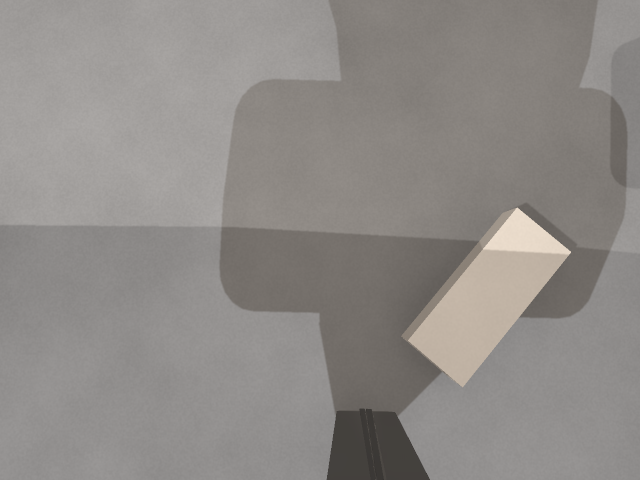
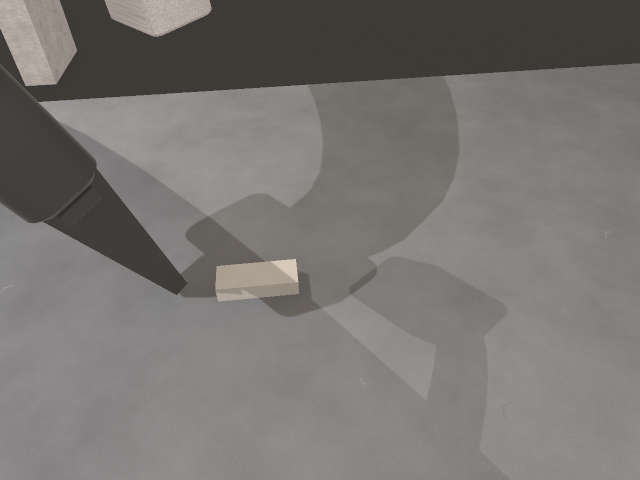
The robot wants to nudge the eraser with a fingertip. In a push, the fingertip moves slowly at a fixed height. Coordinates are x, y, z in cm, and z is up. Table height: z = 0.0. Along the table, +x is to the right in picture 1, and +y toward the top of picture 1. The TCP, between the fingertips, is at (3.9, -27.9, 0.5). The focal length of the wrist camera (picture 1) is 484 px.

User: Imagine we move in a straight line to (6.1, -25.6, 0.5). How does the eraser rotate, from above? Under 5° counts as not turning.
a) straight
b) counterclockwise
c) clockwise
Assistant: a

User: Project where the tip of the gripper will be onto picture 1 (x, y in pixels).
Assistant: (440, 341)

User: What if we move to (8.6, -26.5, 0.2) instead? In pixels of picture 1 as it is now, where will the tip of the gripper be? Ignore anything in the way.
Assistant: (522, 371)
